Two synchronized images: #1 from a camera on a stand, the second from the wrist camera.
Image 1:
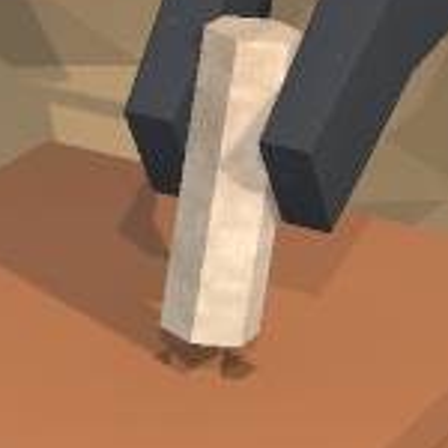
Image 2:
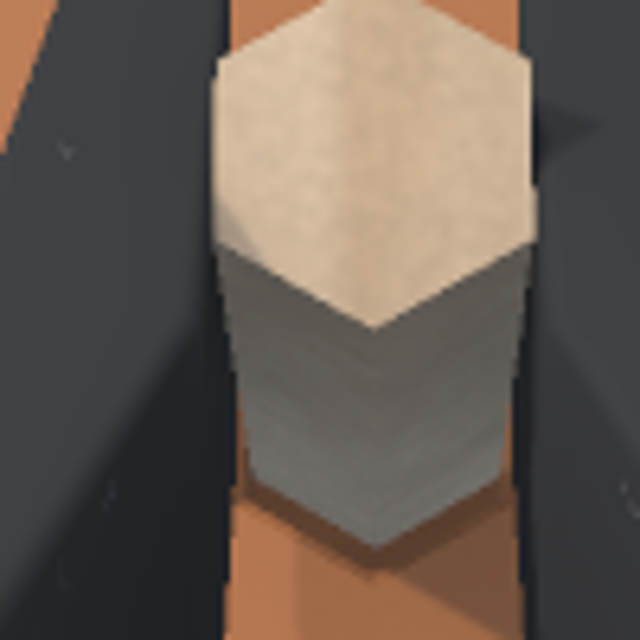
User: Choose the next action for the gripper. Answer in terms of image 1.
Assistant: It's lined up and straight, so push it straight in.
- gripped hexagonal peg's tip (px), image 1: (209, 329)
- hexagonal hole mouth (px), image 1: (205, 358)
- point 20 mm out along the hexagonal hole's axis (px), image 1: (226, 221)
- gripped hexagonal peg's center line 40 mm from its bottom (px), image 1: (253, 46)
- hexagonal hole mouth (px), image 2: (373, 426)
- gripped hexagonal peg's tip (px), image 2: (376, 406)
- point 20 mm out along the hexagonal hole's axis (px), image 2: (373, 325)
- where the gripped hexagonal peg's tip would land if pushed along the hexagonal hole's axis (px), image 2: (376, 426)
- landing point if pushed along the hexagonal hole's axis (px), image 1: (204, 358)
